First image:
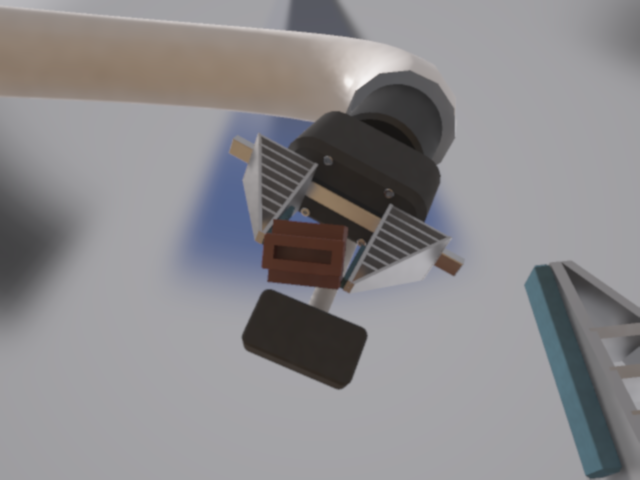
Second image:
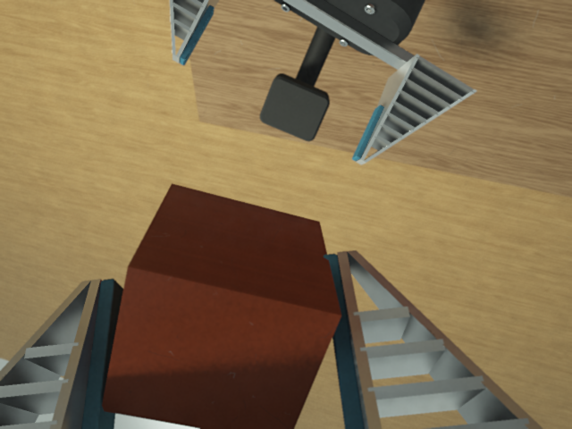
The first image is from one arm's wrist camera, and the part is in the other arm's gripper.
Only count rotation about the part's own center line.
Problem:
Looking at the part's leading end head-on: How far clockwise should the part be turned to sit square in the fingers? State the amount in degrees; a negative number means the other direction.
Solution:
23.3
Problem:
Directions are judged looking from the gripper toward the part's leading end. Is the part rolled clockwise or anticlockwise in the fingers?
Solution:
Clockwise
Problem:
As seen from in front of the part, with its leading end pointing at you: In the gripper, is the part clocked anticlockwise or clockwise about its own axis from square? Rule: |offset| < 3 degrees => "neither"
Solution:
Anticlockwise
